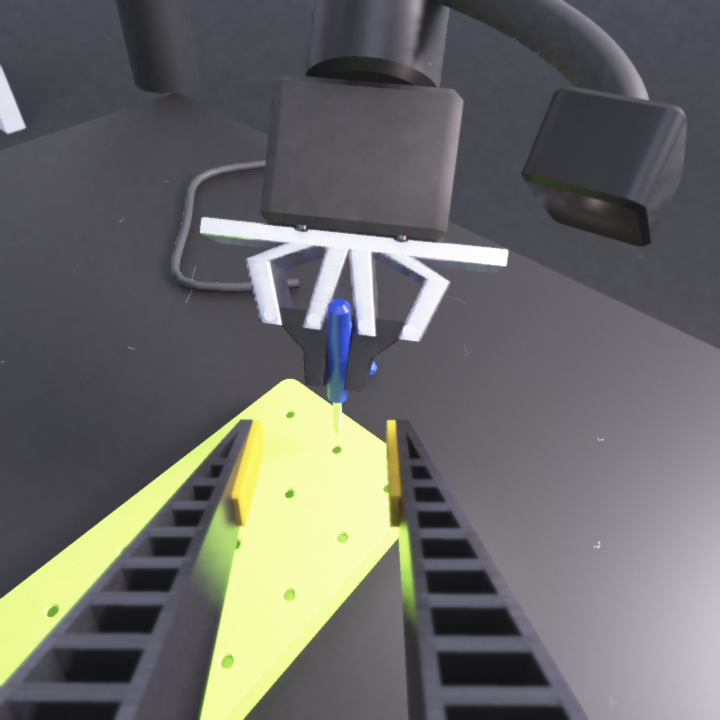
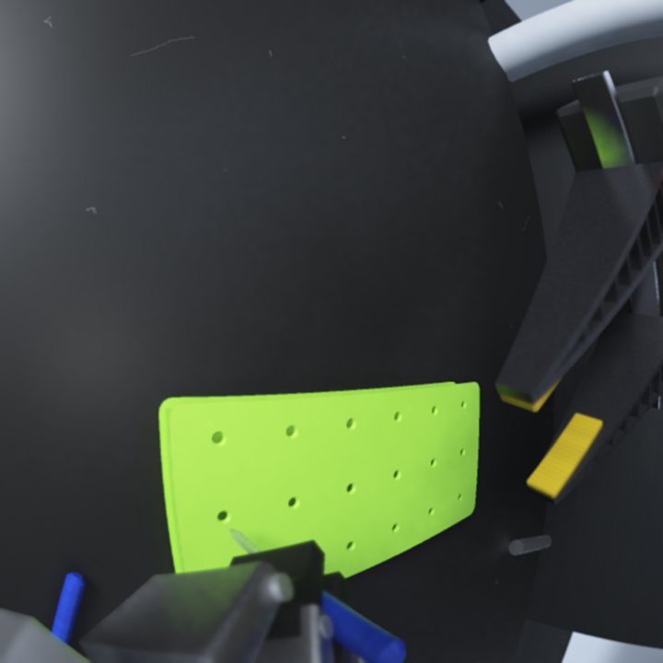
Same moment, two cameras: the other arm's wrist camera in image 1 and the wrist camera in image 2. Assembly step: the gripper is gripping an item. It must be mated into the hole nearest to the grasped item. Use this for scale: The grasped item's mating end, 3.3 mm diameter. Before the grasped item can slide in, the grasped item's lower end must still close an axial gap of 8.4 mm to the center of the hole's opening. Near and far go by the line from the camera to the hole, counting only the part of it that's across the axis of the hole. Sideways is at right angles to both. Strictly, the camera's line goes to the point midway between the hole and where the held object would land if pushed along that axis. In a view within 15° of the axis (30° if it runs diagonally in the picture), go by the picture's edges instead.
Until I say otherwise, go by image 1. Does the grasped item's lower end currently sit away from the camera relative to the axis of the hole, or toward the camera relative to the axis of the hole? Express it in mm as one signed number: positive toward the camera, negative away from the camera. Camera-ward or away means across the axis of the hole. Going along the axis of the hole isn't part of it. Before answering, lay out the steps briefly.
Image 1: tip at (336,434), hole at (335,449)
Image 2: tip at (230,529), hole at (223,517)
Let g be the gap along the axis, d the offset away from image 1's camera, and s the offset to the right in image 1
s ≈ 0.2 mm
In image 1 it looks 5.9 mm out along the axis: 0.56 g + 0.83 d = 5.9
In image 2 it looks -1.5 mm across the axis (right is positive): -1.0 d - 0.06 s = -1.5
Solving: g = 8.3 mm, d = 1.5 mm
Final answer: -1.5
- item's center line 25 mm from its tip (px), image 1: (337,396)
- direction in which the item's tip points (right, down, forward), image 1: [-0.04, 0.68, 0.73]
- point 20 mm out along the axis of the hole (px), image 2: (249,540)
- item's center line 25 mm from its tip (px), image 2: (267,563)
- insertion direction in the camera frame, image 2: [-0.62, 0.09, 0.78]
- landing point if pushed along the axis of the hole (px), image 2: (220,519)
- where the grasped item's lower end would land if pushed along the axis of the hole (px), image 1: (336,446)

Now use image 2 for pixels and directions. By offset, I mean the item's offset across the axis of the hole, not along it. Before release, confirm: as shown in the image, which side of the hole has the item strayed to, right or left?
Left

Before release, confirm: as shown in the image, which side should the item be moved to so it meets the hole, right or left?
Right
